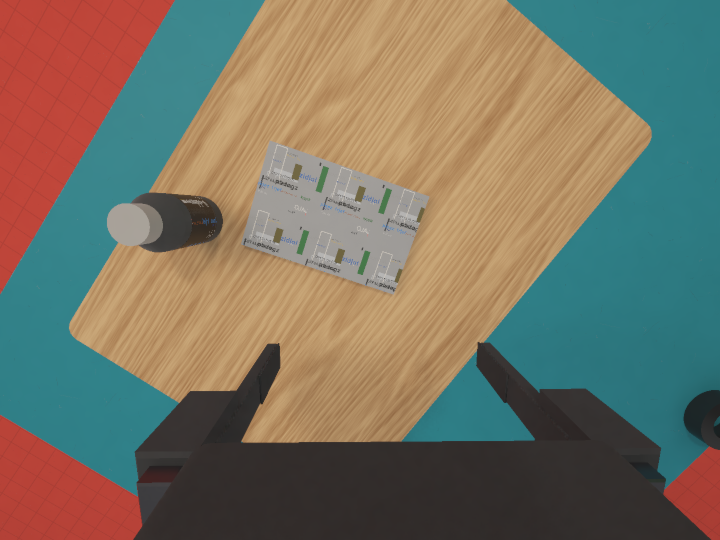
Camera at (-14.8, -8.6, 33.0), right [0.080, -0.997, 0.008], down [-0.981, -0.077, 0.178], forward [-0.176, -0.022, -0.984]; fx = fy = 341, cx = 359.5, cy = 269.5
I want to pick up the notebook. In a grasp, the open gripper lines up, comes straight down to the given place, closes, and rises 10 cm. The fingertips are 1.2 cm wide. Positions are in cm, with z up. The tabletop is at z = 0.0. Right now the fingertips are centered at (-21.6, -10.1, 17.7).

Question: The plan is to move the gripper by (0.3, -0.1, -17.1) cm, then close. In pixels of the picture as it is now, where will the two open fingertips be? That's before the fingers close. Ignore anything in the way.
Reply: (320, 277) and (417, 276)

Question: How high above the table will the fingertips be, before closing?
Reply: 0.6 cm

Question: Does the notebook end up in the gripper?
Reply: No.
